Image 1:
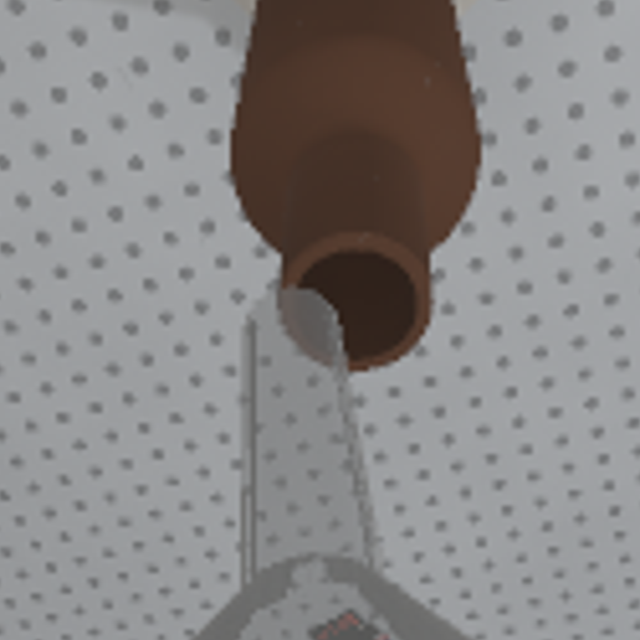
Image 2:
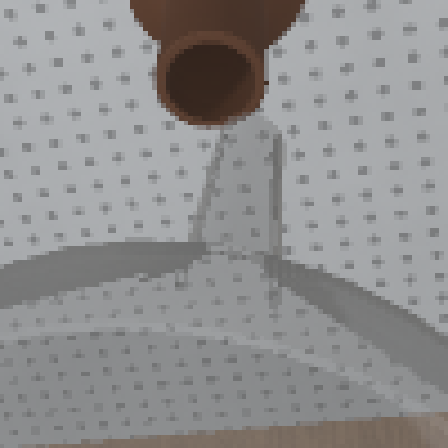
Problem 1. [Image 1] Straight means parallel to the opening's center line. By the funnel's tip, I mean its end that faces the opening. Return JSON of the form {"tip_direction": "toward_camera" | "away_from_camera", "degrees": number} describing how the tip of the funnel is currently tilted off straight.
{"tip_direction": "toward_camera", "degrees": 5}
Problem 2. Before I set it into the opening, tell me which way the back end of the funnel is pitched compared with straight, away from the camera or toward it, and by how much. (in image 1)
Away from the camera by 5°
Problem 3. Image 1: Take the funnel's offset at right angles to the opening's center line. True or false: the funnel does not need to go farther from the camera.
False
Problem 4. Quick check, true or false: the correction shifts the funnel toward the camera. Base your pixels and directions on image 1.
False
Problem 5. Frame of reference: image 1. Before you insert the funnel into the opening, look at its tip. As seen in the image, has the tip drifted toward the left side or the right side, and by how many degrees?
The left side, 5 degrees
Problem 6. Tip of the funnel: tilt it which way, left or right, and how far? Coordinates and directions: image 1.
5° to the right
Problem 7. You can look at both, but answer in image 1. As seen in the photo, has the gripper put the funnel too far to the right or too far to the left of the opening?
It has put it too far to the left.
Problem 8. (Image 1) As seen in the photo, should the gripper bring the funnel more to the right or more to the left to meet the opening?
It should bring it more to the right.
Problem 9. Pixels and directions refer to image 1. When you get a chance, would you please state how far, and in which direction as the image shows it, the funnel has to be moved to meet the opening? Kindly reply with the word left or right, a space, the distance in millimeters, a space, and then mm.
right 7.2 mm
